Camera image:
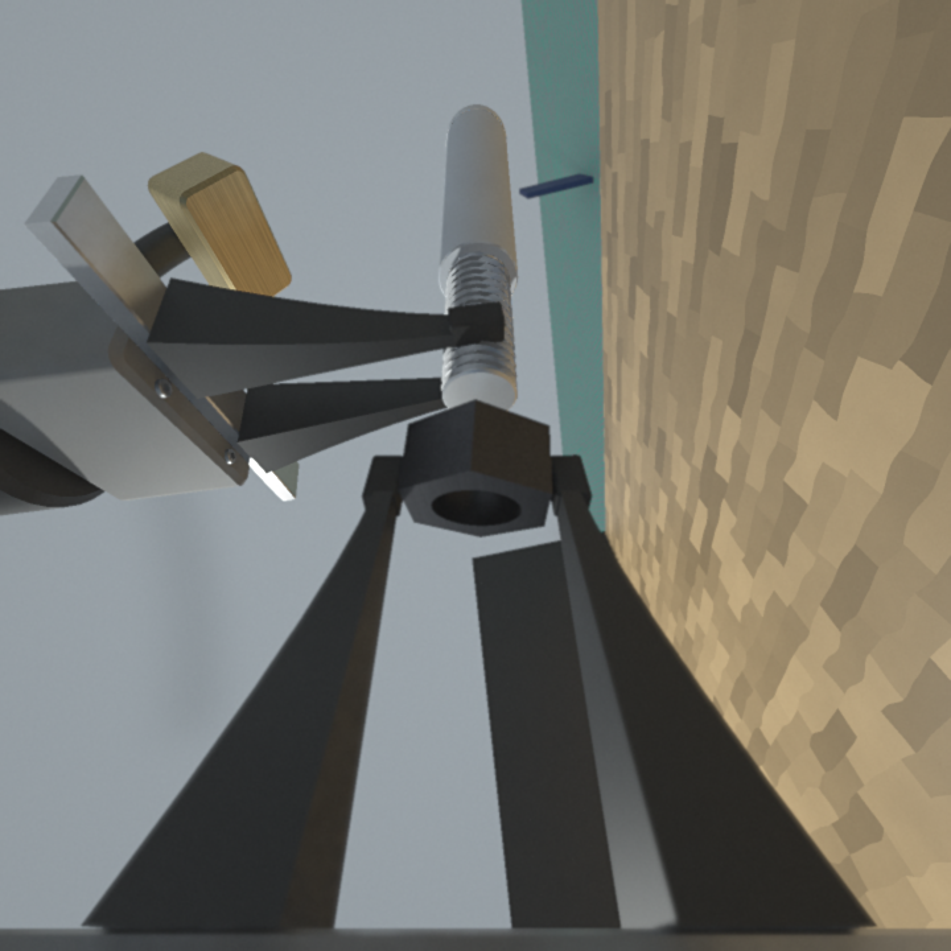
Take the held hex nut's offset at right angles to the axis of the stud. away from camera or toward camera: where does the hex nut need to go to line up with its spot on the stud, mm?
toward camera, 2 mm
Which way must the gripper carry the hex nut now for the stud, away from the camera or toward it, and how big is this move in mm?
Toward the camera, 2 mm.
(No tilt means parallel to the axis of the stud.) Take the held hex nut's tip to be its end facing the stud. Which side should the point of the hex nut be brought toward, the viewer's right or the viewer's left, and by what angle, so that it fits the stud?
The viewer's left, 3.6°
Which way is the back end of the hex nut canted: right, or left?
It's canted left.
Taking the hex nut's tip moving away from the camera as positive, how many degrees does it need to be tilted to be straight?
2.6°
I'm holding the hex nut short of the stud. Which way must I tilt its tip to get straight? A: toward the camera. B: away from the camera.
B
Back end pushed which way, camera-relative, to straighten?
Toward the camera.
